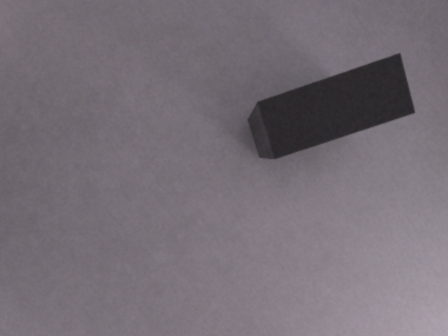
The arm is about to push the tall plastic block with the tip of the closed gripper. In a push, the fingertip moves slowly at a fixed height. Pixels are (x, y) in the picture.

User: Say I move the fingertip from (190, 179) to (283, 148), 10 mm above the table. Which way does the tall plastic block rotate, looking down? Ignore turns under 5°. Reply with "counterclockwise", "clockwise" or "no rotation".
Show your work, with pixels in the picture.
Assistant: In the picture, it goes mostly right.
The center of mass is at (314, 116). Projected to the push's height, it's at (302, 122).
The push's line passes below the center of mass.
Pushing right, below the center of mass, turns it counterclockwise.
Answer: counterclockwise
